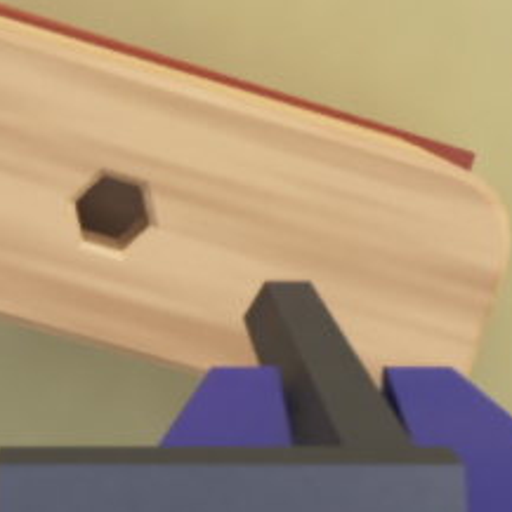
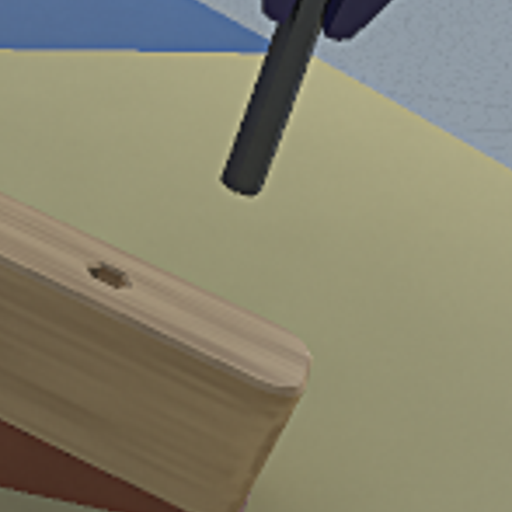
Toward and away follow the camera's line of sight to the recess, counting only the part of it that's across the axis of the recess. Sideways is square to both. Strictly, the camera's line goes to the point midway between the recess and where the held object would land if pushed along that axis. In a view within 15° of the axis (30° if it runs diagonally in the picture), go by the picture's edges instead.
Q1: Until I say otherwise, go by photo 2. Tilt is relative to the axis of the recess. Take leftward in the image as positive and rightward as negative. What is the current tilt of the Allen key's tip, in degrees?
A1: -4°
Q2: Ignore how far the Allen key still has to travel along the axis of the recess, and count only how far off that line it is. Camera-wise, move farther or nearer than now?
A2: Farther
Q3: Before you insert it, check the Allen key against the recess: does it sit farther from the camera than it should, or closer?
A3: Closer
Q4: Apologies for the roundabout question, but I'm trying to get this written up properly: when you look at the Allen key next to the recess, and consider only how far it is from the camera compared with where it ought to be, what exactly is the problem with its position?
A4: It's too close to the camera
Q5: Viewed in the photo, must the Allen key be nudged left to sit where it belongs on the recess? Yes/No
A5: Yes
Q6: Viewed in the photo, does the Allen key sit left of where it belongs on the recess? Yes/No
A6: No
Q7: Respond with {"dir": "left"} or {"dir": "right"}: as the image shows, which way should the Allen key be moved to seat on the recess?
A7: {"dir": "left"}
